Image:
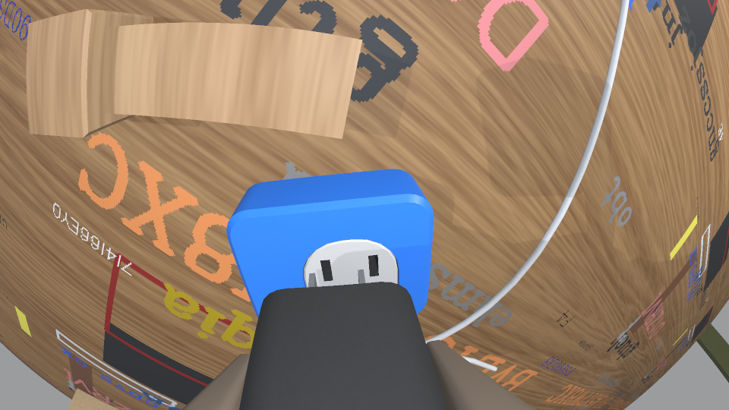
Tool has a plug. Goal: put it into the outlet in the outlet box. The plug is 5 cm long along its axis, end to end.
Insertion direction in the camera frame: [-0.10, -0.45, 0.89]
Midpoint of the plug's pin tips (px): (339, 293)
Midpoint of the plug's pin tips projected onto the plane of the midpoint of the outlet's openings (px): (338, 288)
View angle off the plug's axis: 42°
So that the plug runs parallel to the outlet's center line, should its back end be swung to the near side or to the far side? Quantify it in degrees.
Far side, 1°
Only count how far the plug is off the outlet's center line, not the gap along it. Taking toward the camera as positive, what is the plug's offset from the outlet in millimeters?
-1.9 mm
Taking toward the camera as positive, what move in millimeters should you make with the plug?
1.9 mm
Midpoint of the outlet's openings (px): (351, 282)
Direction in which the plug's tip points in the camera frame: [-0.09, -0.43, 0.90]
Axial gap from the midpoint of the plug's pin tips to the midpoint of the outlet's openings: 2.2 mm
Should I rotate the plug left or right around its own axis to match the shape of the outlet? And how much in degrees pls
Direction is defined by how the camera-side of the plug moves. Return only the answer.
Left, 2°
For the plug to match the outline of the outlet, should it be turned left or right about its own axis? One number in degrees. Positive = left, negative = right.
2
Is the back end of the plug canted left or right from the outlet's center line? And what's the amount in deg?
0°
